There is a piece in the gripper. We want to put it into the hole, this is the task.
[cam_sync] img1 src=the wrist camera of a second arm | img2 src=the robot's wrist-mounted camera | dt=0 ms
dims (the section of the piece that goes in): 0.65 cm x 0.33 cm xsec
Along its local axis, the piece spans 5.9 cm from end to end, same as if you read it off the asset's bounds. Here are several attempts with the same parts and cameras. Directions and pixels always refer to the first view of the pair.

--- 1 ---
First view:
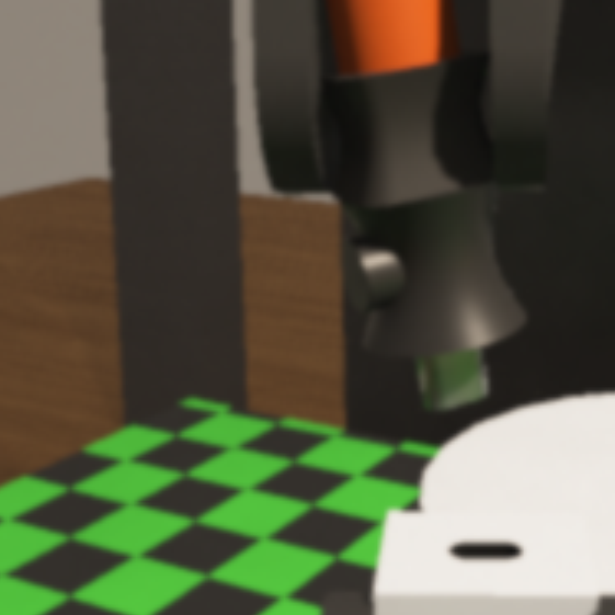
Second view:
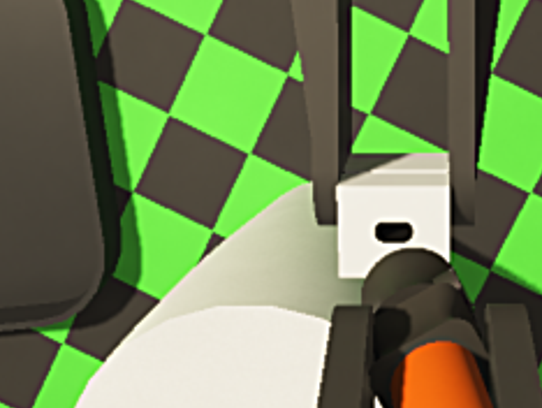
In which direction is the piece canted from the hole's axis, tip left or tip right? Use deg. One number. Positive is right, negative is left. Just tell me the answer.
9
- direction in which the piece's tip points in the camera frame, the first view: [0.15, 0.97, 0.19]

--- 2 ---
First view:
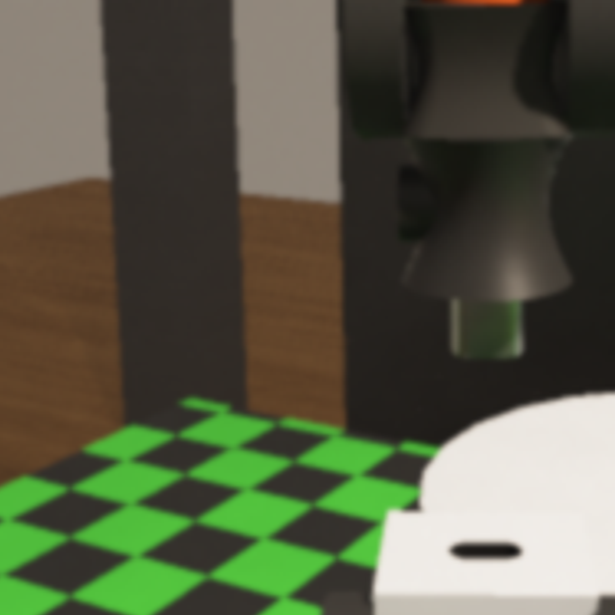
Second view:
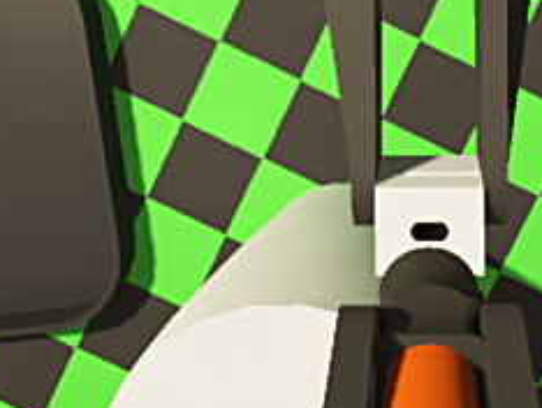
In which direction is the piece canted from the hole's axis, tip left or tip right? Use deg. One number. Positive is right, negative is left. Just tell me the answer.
0
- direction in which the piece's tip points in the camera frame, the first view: [0.01, 0.98, 0.18]
